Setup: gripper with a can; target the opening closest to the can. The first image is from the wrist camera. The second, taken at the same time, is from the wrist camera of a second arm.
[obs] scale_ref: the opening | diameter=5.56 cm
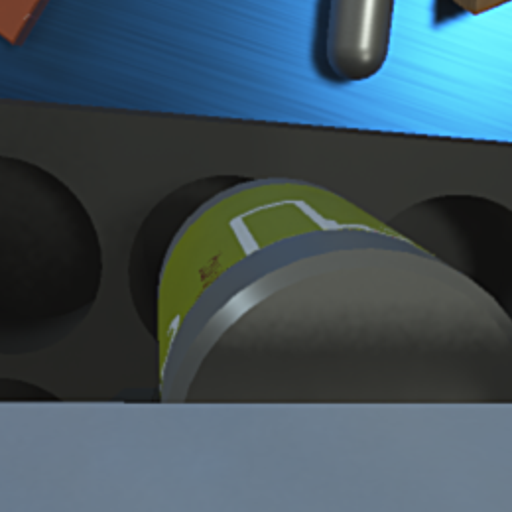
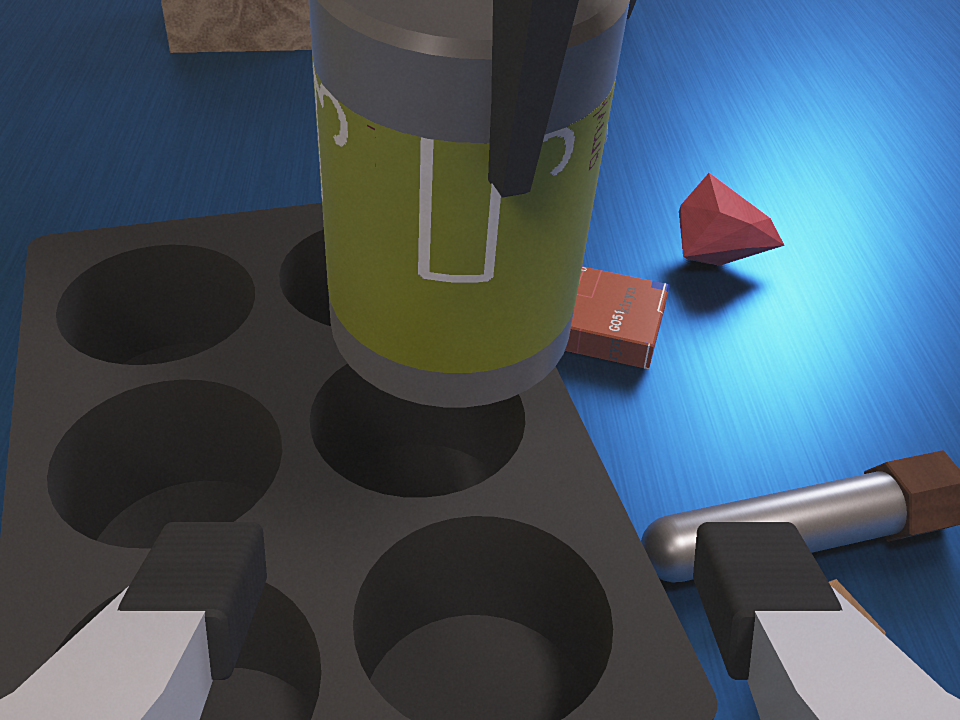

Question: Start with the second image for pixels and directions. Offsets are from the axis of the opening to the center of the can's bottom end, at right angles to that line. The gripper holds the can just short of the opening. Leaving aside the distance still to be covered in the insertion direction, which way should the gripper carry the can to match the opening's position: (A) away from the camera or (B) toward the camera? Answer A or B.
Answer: A
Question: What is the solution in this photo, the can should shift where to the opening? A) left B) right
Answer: A
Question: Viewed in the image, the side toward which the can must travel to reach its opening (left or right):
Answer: Left
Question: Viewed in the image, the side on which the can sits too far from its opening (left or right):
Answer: Right
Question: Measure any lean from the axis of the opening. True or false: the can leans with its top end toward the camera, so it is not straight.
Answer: True
